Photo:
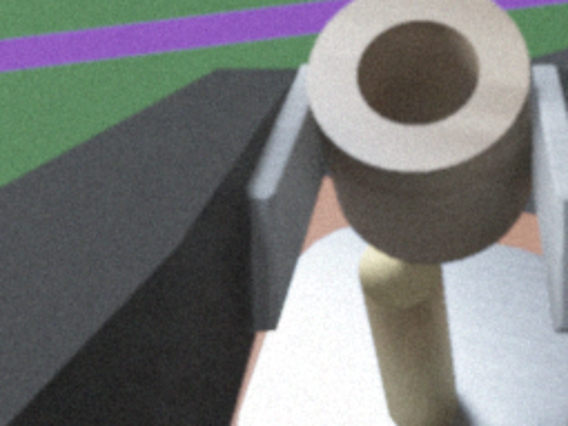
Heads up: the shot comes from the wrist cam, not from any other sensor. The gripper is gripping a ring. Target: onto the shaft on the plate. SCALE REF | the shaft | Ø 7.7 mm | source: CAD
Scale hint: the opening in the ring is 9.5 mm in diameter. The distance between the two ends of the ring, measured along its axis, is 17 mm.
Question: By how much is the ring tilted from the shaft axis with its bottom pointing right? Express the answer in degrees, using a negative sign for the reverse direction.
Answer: 1
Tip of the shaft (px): (399, 269)
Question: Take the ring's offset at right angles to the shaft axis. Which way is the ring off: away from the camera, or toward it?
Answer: away
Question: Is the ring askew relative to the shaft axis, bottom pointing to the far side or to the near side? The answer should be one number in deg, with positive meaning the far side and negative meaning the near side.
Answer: 4
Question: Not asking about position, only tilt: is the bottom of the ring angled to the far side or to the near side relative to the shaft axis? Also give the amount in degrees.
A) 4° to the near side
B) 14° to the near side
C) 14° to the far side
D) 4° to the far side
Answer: D
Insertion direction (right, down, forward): [0.04, 0.62, 0.79]
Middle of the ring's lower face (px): (434, 174)
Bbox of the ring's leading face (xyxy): [335, 89, 533, 266]
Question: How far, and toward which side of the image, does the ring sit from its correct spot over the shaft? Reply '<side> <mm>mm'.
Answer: right 4.1mm
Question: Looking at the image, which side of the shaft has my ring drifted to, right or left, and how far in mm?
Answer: Right, 4.1 mm
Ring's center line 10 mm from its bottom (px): (424, 115)
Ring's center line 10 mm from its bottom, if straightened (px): (426, 107)
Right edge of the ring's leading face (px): (532, 158)
